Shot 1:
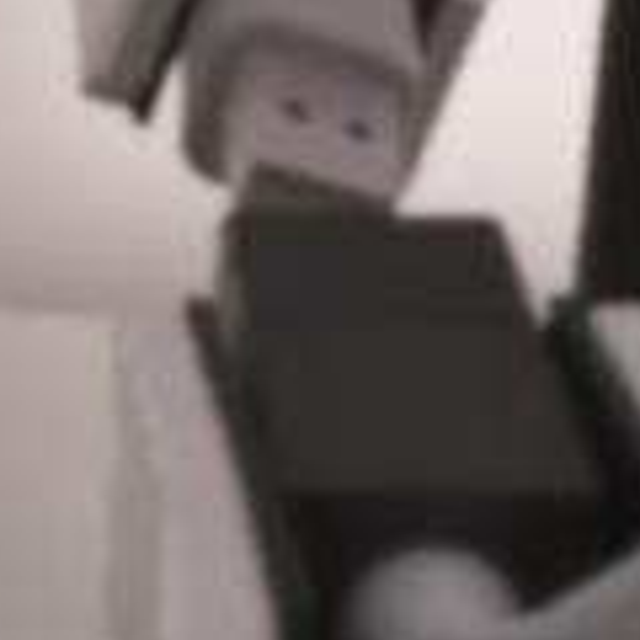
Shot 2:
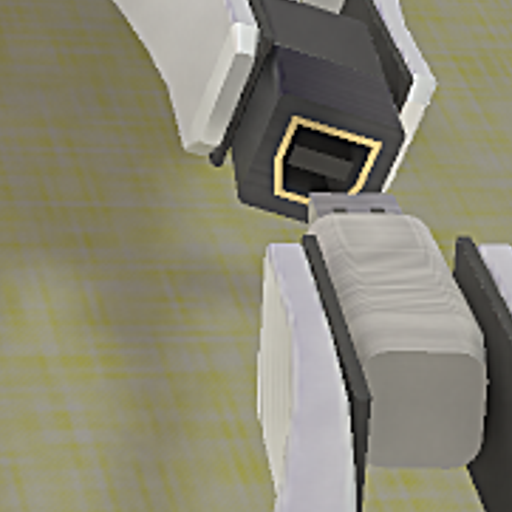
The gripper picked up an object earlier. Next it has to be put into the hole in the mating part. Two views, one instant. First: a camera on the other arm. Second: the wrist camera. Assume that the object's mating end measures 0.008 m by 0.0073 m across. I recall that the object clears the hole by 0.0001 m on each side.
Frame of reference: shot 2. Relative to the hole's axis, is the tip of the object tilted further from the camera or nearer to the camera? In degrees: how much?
9° further
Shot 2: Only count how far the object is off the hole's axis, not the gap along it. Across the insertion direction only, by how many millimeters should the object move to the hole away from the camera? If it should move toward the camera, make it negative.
-0.7 mm
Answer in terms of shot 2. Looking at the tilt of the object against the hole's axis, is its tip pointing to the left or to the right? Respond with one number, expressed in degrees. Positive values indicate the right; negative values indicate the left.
-2
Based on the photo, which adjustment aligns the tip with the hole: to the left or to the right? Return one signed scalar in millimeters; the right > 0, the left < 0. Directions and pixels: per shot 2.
-1.1
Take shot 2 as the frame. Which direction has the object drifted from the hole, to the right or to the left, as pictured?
It has drifted to the right.
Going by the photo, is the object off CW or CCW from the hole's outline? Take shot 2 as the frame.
It's off 18° CCW.
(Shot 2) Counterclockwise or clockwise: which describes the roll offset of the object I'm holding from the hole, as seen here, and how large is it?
Counterclockwise, 18°.
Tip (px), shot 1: (304, 233)
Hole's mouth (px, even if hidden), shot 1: (355, 337)
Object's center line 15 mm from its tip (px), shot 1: (297, 95)
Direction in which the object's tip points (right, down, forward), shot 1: [-0.12, 0.49, -0.86]
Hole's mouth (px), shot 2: (321, 166)
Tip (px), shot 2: (348, 228)
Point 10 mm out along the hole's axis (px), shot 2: (332, 211)
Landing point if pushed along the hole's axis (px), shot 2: (333, 170)
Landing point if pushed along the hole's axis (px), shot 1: (328, 335)
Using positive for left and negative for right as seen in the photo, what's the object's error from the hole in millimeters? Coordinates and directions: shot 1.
+1.2 mm
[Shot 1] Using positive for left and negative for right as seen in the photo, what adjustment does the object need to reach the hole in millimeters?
-1.2 mm
